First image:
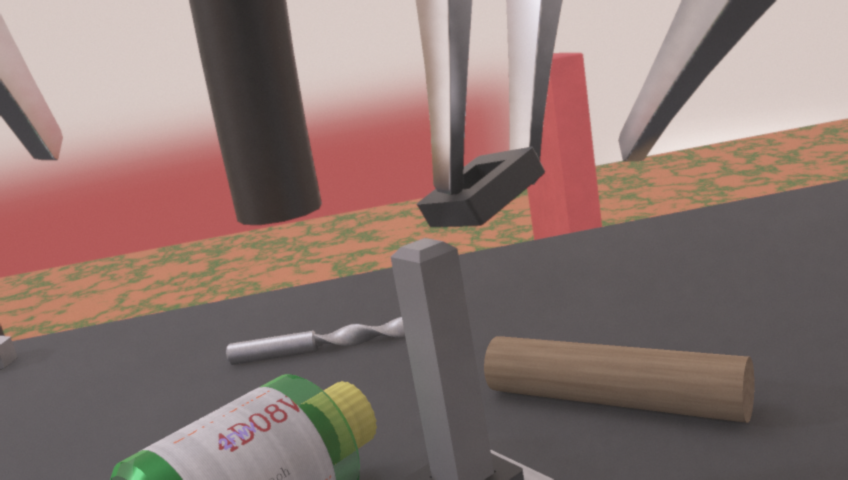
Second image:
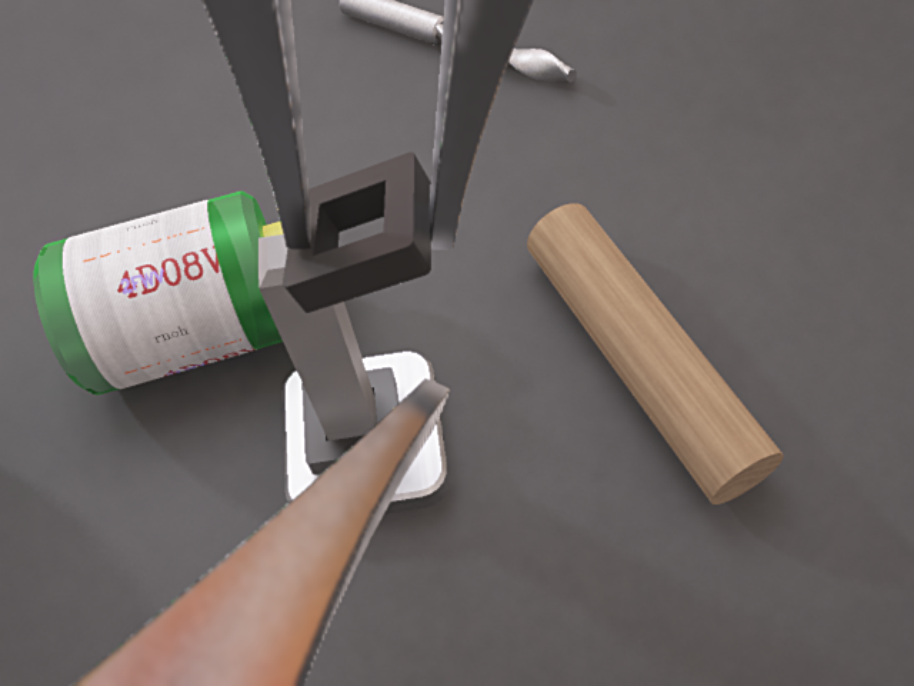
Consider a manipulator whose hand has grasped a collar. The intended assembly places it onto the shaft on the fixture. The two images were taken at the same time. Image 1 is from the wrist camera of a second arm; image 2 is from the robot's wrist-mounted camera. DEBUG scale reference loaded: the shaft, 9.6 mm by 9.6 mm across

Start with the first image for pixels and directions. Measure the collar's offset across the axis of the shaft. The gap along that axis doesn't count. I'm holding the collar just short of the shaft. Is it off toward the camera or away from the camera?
It's off away from the camera.
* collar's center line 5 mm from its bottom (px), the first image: (474, 179)
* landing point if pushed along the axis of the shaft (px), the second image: (376, 271)

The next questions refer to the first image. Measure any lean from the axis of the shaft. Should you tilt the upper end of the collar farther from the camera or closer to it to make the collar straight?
farther

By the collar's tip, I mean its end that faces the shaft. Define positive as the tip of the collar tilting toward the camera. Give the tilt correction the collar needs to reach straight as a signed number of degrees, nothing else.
4
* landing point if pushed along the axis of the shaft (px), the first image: (490, 228)
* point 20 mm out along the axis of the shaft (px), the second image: (250, 153)
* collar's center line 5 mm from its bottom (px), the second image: (352, 221)
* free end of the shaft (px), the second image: (287, 250)

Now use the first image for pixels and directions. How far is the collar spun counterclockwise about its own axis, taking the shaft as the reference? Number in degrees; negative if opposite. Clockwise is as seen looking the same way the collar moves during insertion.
-5
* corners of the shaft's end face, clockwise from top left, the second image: (266, 237), (306, 231), (308, 263), (267, 269)

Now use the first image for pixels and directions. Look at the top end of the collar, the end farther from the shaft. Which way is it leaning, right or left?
Left

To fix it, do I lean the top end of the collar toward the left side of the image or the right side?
Right side
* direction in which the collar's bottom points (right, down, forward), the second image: [0.39, 0.59, 0.71]
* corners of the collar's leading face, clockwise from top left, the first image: (428, 228), (490, 179), (548, 171), (481, 227)
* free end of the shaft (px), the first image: (422, 244)
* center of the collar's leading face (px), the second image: (370, 246)
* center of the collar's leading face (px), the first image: (486, 201)
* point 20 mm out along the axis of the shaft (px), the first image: (404, 143)

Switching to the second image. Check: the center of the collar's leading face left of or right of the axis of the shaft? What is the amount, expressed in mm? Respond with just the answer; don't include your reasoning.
right, 11.3 mm

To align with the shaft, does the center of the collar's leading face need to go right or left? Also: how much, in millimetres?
left, 11.3 mm

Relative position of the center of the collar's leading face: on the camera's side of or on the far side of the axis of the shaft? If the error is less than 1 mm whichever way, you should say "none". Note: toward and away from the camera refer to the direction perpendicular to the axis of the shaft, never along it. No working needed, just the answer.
camera's side

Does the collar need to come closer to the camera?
No.
